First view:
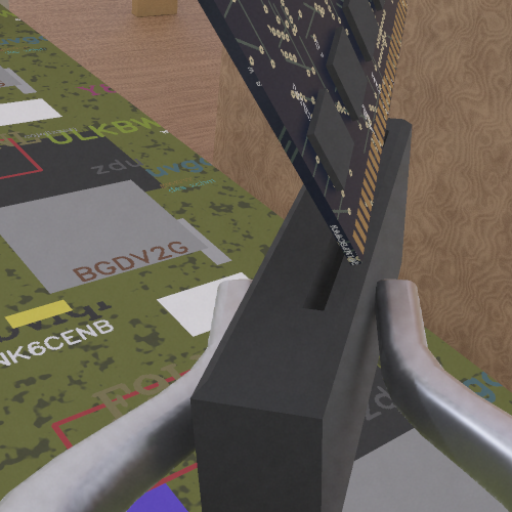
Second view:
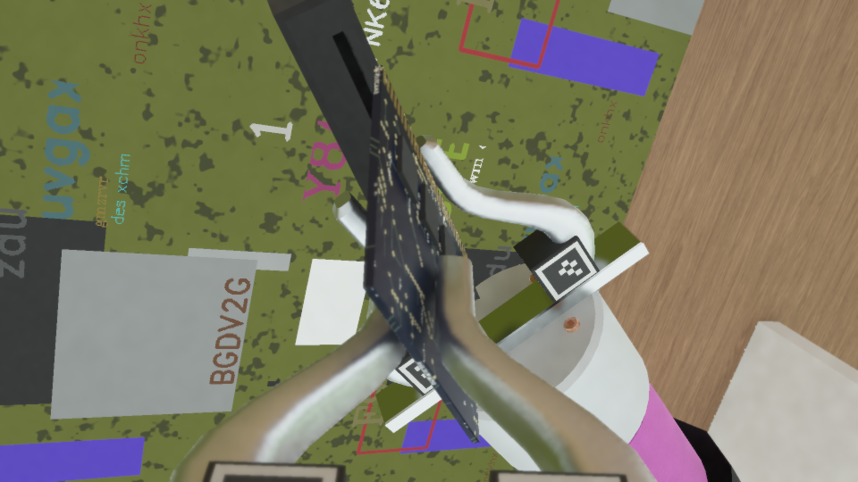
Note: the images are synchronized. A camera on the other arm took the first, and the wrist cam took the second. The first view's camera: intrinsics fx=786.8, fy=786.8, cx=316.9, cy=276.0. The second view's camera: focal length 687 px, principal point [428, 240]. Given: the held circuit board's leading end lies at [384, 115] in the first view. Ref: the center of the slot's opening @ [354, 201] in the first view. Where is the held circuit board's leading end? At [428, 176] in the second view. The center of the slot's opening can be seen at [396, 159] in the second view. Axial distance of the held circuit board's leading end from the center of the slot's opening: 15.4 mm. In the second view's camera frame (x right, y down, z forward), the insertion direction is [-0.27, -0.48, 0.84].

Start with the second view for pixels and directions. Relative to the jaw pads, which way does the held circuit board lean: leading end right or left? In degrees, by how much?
Left, 2°

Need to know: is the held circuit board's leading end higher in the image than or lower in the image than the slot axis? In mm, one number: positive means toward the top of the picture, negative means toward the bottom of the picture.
1.7

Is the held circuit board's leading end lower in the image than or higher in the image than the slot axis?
Higher

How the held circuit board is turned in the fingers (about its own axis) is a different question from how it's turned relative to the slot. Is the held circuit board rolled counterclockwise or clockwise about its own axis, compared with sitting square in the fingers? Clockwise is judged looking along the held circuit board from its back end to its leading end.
Counterclockwise

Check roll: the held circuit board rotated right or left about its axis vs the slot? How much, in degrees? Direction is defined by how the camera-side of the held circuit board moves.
Right, 1°

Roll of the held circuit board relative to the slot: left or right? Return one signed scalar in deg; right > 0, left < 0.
1

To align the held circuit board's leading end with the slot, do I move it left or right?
Left

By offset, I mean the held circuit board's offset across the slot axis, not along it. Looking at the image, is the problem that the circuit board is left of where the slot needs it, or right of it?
It's right of it.

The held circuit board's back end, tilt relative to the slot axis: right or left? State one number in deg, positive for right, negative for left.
-13

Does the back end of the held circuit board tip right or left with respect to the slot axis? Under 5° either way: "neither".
Left

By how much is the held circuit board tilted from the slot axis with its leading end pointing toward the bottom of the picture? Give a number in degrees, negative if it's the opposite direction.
-23

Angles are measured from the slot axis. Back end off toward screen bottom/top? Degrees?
Toward screen bottom, 23°

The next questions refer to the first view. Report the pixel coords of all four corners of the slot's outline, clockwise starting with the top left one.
[375, 129], [389, 130], [323, 310], [302, 308]

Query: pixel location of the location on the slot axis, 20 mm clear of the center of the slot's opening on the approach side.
[359, 85]

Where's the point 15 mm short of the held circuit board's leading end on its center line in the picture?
[348, 34]

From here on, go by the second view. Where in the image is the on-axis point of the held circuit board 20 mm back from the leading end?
[430, 250]

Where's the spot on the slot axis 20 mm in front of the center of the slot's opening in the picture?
[417, 194]

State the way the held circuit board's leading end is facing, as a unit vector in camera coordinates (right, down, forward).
[-0.01, -0.80, 0.60]

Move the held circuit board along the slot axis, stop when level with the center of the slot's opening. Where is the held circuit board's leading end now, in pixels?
[411, 150]

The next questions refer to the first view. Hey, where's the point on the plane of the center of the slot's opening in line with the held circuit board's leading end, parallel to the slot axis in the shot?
[379, 203]
